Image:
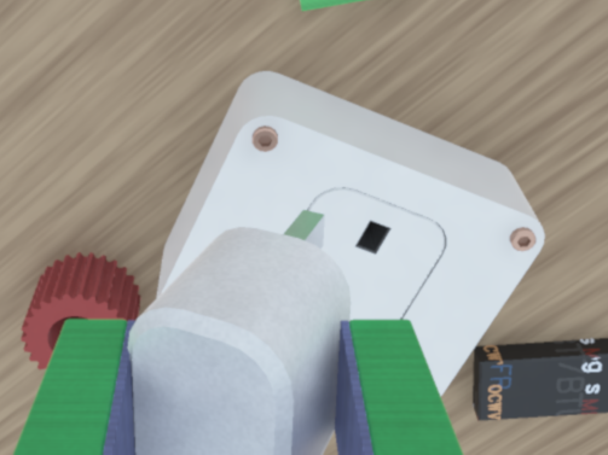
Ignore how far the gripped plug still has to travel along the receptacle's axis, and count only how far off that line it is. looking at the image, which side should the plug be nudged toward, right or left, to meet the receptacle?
right
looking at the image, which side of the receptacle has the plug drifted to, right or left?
left
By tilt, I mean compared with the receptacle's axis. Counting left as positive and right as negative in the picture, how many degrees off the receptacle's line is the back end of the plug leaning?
23.5°
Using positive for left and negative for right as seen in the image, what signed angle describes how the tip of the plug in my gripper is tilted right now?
-23.5°
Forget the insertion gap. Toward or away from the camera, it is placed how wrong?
Too much toward the camera
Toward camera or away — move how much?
24.3 mm away from the camera.
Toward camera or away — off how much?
24.3 mm toward the camera.
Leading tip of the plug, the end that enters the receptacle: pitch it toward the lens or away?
Toward the lens
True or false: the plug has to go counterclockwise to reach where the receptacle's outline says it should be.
False.
